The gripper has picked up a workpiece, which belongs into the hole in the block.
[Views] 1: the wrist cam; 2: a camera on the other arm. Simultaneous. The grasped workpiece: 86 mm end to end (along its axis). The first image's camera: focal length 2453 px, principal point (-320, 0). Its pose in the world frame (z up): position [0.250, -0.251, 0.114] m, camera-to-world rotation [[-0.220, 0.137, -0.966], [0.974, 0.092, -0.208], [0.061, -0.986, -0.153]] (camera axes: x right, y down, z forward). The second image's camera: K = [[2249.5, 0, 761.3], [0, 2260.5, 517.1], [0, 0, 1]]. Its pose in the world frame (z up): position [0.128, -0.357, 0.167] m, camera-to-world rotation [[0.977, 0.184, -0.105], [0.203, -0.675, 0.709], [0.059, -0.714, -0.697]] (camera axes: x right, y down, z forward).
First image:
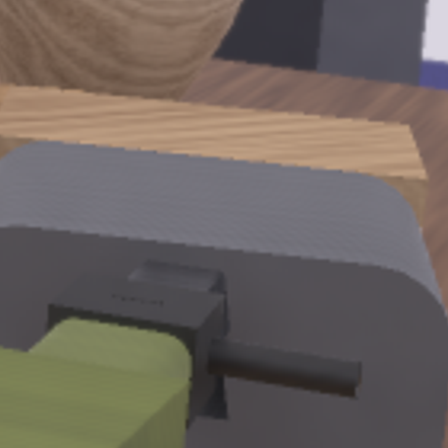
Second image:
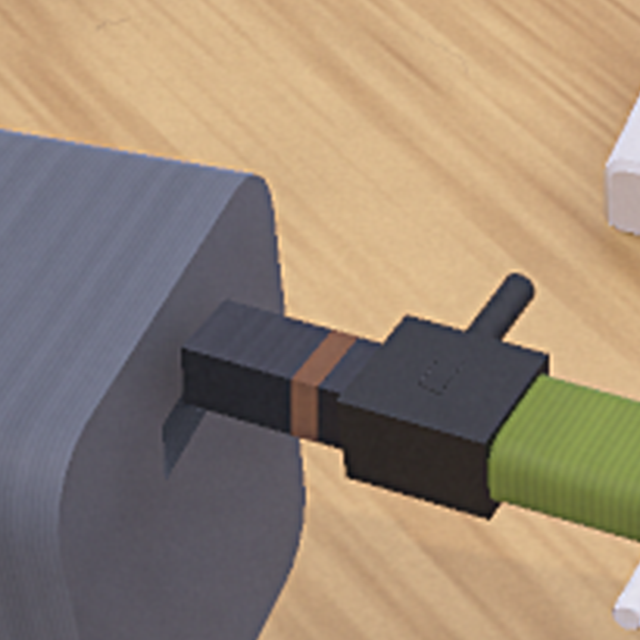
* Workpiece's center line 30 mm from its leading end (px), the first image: (94, 393)
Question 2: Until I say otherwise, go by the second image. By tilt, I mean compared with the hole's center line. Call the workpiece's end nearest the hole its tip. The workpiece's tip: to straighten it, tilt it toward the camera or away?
Toward, by 8°.
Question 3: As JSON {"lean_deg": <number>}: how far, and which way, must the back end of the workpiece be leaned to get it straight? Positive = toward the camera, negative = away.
{"lean_deg": -8}
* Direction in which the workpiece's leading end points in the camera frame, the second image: [-0.93, -0.27, 0.24]
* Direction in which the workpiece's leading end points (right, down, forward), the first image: [0.37, -0.09, 0.92]
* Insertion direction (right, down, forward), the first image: [0.22, -0.14, 0.97]
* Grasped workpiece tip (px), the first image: (183, 292)
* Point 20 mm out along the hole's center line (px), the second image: (460, 475)
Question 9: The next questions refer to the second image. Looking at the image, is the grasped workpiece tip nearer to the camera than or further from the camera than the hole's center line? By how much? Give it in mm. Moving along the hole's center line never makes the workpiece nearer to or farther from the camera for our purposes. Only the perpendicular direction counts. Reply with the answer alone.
Nearer, 6 mm
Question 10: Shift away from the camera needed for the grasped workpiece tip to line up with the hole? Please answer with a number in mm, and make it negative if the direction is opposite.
6
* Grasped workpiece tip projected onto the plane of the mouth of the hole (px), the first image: (183, 283)
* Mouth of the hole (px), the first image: (178, 384)
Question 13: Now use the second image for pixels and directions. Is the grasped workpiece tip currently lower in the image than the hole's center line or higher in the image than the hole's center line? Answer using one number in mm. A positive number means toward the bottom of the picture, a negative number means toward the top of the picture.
-5
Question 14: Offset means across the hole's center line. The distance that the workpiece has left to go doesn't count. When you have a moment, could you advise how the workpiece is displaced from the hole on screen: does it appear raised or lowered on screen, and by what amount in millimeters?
Raised, 5 mm
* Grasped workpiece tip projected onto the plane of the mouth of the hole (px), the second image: (167, 339)
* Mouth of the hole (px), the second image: (182, 422)
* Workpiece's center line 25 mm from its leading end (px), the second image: (547, 444)
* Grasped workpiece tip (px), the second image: (206, 346)
